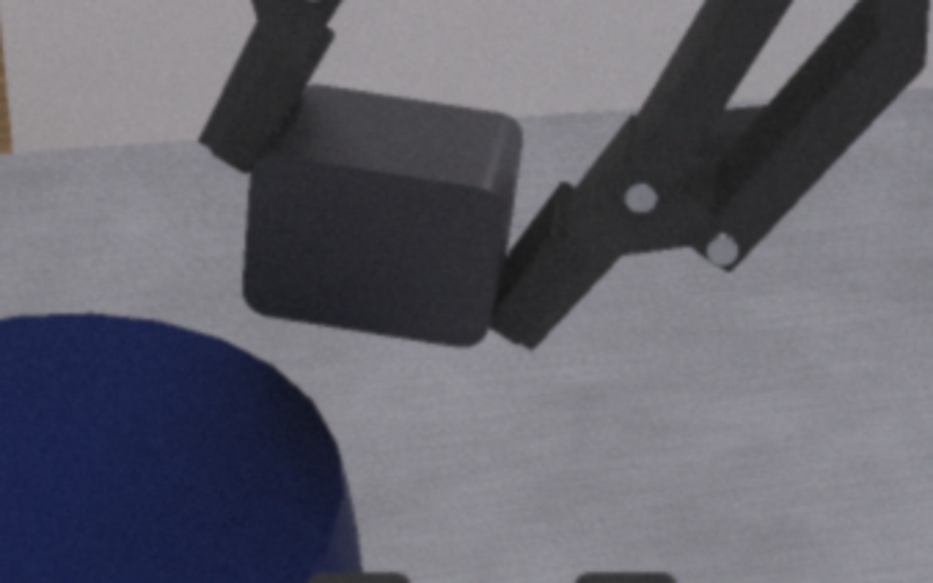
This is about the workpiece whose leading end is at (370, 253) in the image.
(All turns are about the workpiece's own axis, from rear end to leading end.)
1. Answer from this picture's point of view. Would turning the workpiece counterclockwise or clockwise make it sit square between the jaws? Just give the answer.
clockwise
